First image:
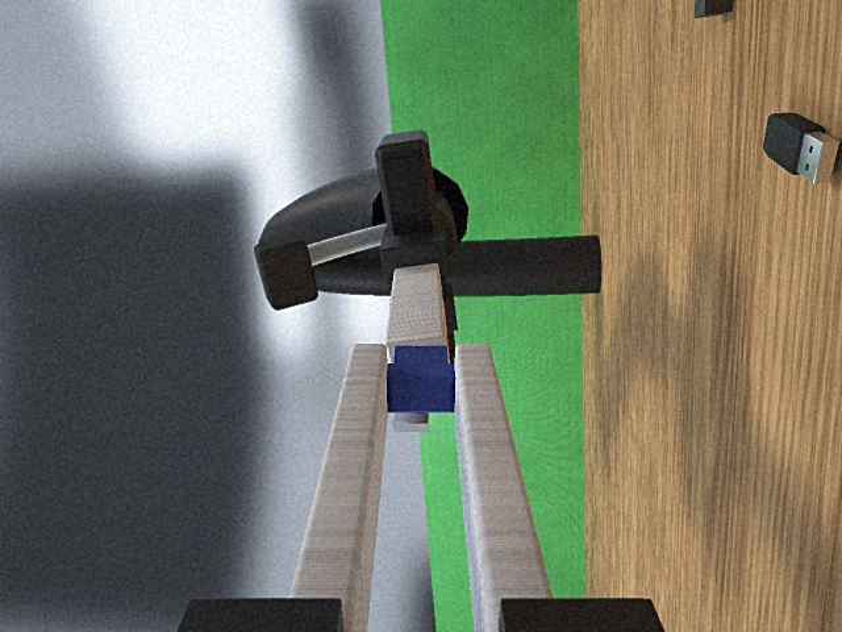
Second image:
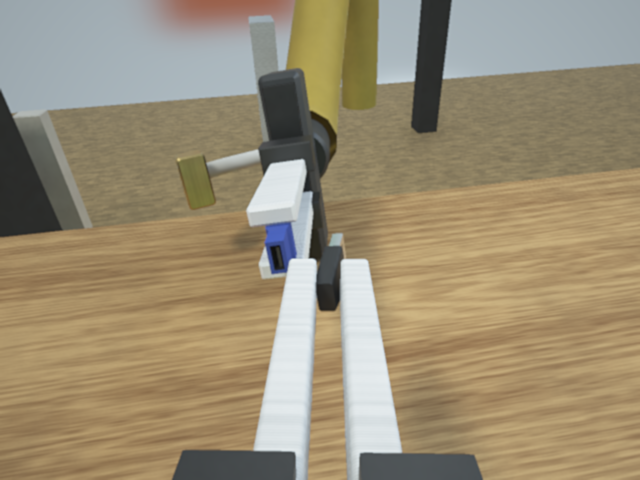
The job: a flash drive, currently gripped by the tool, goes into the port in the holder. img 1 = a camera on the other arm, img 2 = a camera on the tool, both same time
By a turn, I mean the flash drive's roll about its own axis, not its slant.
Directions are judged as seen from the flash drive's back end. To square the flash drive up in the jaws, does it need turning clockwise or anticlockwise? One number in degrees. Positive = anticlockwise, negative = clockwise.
-8
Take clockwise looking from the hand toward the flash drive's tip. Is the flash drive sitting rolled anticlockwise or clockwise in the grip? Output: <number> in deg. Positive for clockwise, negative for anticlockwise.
-8
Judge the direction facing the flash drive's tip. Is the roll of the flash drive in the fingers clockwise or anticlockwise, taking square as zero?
Clockwise
